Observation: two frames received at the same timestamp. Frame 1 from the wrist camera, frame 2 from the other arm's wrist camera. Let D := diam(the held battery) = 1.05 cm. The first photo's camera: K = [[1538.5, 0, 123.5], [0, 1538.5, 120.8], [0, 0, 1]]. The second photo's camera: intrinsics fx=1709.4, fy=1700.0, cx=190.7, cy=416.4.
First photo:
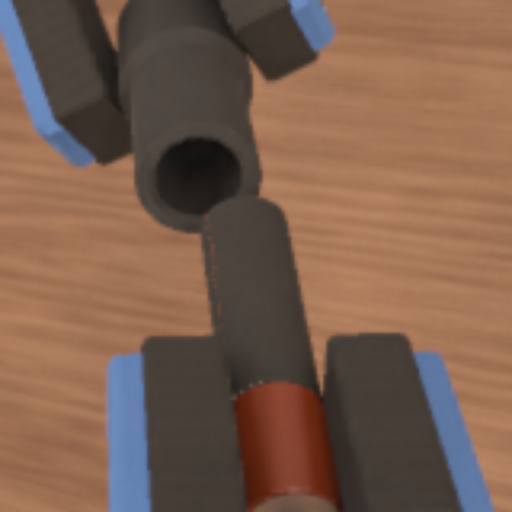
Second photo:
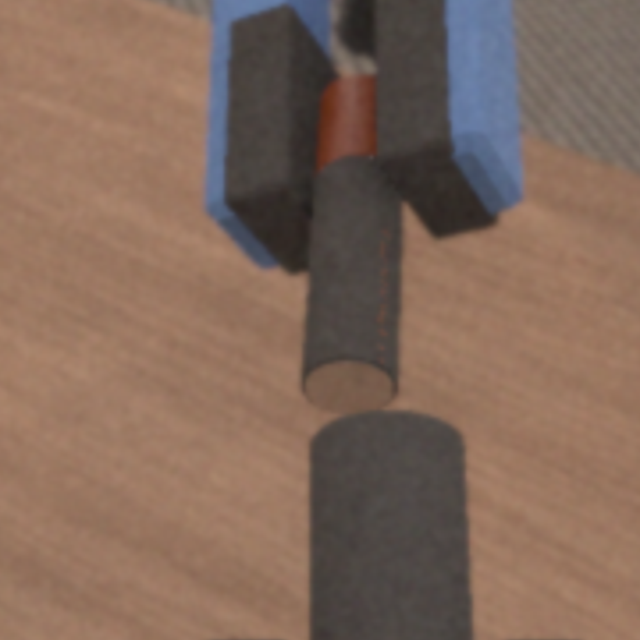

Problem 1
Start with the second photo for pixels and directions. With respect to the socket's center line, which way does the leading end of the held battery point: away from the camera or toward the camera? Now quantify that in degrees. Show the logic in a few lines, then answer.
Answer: Leading end at [349, 388]
30 mm back along its center line: [359, 186]
If it were straight, that would be at [345, 156]
The difference has a component of 26.6 px away from the camera
At about 4.9 px/mm, that's 26.6 / 4.9 = 5.4 mm
Its rear end leans asin(5.4 / 30) = 10° that way, so its leading end points toward the camera
Final answer: Toward, 10°

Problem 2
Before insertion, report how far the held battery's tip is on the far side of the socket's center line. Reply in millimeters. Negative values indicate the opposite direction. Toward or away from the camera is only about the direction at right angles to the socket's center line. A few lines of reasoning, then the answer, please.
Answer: The second photo: leading end at [349, 388], socket at [386, 441]
The first photo: leading end at [243, 226], socket at [198, 180]
Let g be the gap along the axis, d the offset away from the second photo's camera, and s the offset to the right in the second photo
s ≈ -3.8 mm
In the second photo it looks 5.8 mm out along the axis: 0.9 g - 0.43 d - 0.01 s = 5.8
In the first photo it looks 6.2 mm out along the axis: 0.48 g + 0.85 d + 0.22 s = 6.2
Solving: g = 8.2 mm, d = 3.7 mm
Final answer: 3.7

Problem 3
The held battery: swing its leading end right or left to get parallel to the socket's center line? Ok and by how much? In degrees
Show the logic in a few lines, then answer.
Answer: Leading end at [349, 388]
30 mm back along its center line: [359, 186]
If it were straight, that would be at [345, 156]
The difference has a component of 12.9 px right
At about 8.7 px/mm, that's 12.9 / 8.7 = 1.5 mm
Its rear end leans asin(1.5 / 30) = 3° that way, so its leading end points left
Final answer: Right, 3°
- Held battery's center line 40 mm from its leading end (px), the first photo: [286, 493]
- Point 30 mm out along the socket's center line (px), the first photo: [217, 315]
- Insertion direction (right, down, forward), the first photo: [-0.02, -0.45, 0.90]
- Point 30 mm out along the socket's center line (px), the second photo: [380, 196]
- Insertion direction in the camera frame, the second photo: [-0.03, 0.90, -0.44]
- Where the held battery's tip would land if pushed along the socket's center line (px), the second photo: [350, 457]
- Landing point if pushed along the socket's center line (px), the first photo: [237, 193]

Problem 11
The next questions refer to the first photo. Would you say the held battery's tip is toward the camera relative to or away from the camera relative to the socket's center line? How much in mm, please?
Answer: Away, 2.7 mm
